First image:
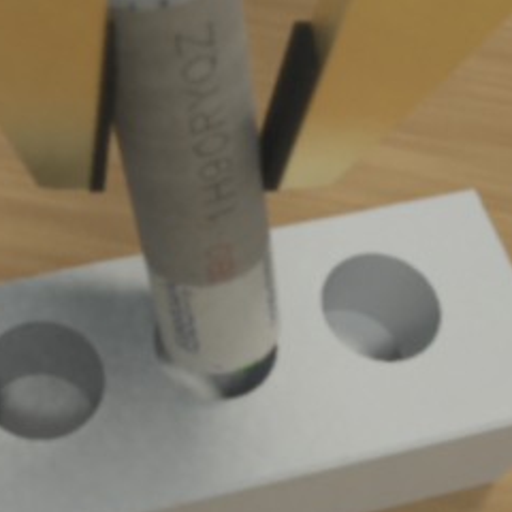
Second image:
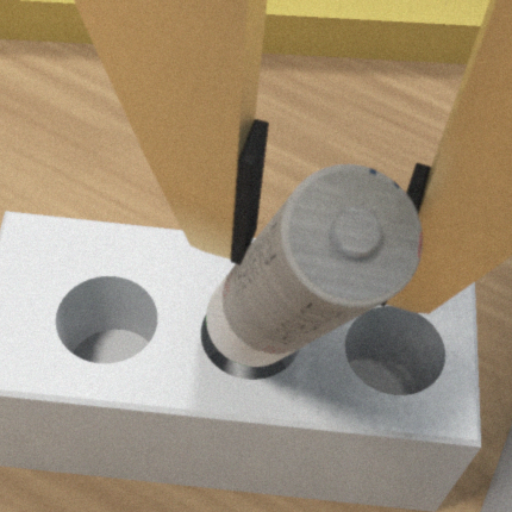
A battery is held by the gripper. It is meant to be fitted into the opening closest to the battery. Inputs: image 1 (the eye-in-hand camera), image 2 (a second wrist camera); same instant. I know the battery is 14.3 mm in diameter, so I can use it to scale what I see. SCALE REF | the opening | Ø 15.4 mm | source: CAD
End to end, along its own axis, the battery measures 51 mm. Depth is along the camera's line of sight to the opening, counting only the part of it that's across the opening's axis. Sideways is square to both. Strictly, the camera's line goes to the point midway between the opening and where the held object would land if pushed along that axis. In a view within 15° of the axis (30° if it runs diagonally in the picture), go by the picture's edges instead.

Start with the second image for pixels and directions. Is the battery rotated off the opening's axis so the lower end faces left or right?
left
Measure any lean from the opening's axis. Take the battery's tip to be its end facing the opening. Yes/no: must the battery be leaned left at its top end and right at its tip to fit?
yes
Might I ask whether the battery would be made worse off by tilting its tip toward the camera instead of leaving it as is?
No
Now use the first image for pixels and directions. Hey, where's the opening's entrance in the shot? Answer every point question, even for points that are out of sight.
[215, 341]
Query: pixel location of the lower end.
[221, 328]
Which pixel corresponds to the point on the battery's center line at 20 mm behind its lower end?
[199, 205]
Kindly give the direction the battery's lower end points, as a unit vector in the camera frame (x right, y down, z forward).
[0.18, 0.71, 0.68]
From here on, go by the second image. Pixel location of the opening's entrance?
[251, 334]
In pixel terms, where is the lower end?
[253, 319]
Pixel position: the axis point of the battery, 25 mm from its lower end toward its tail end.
[293, 285]
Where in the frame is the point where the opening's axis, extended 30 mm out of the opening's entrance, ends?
[266, 216]
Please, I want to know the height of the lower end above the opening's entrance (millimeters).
4.2
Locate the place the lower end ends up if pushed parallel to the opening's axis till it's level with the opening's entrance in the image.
[251, 333]
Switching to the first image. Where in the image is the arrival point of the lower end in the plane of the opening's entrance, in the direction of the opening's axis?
[215, 343]
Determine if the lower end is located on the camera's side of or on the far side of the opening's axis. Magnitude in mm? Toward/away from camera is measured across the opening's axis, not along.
0.2 mm to the camera's side
